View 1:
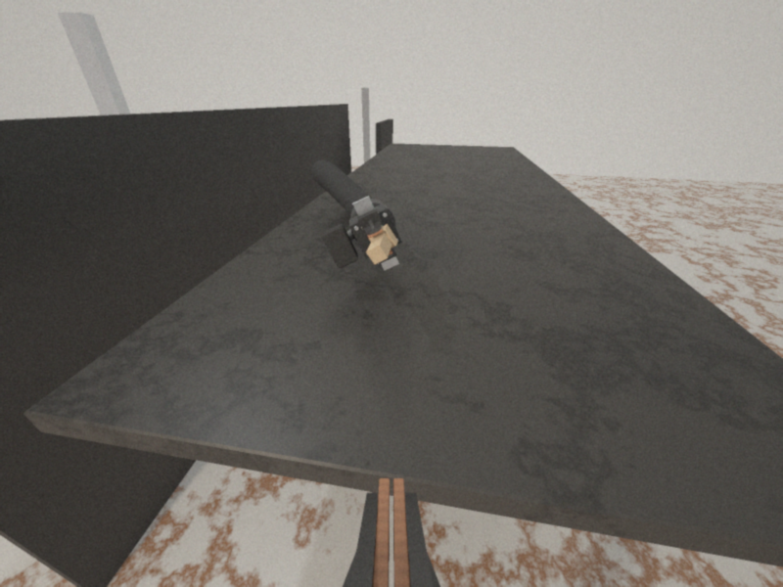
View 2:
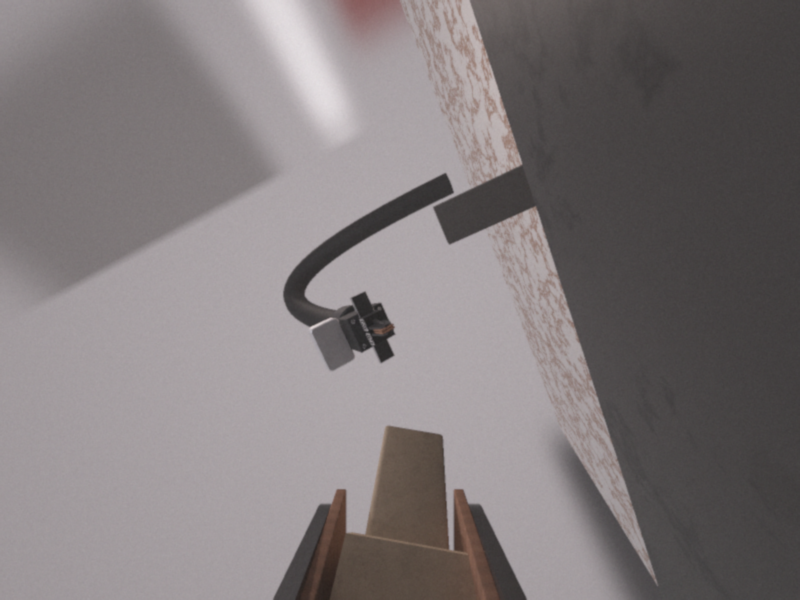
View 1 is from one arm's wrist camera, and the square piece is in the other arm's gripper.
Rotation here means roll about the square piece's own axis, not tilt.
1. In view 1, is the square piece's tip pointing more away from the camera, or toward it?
toward

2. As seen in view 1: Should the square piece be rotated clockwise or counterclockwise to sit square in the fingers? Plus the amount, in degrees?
7° clockwise
